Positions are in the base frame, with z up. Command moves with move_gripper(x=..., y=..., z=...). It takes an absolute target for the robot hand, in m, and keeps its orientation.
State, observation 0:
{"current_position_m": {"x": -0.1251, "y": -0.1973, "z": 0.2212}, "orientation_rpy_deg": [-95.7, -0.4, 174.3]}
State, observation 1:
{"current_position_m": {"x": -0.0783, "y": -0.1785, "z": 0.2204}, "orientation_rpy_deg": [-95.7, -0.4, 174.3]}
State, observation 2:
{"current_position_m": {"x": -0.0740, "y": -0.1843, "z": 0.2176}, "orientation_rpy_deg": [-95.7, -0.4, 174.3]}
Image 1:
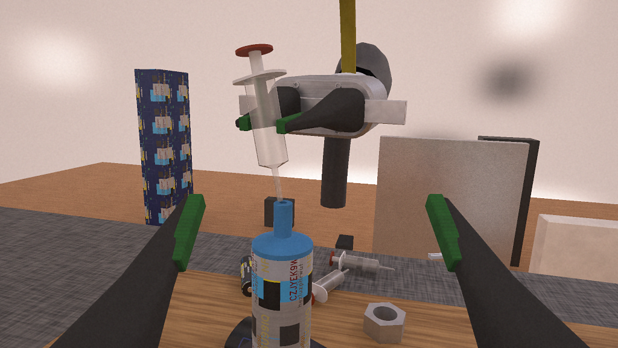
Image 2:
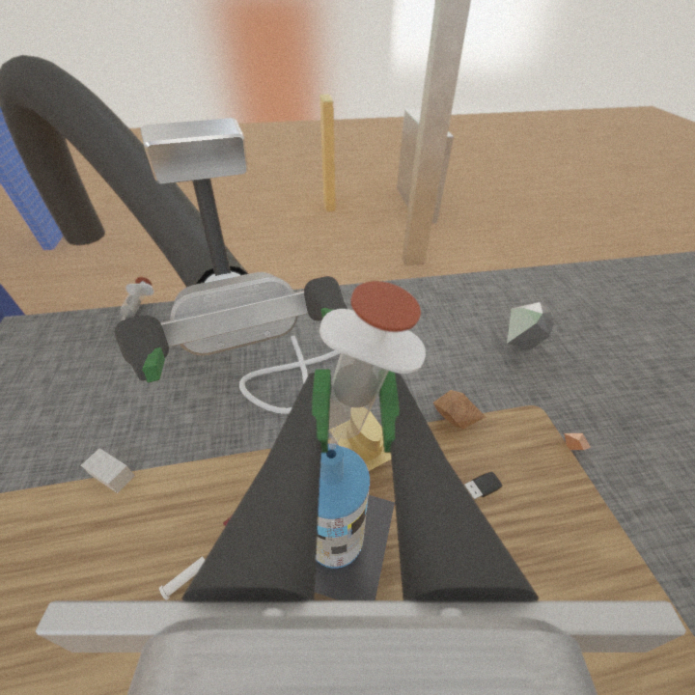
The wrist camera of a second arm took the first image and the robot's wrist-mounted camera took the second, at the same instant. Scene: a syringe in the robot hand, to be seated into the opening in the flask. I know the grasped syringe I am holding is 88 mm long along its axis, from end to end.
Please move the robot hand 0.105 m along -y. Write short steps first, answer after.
Now at {"x": -0.0740, "y": -0.1843, "z": 0.2176}
Move by {"x": 0.0000, "y": -0.1050, "z": 0.0000}
x: -0.0740 + 0.0000 = -0.0740
y: -0.1843 - 0.1050 = -0.2893
z: 0.2176 + 0.0000 = 0.2176
=> move_gripper(x=-0.0740, y=-0.2893, z=0.2176)

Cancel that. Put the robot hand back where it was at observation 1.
move_gripper(x=-0.0783, y=-0.1785, z=0.2204)
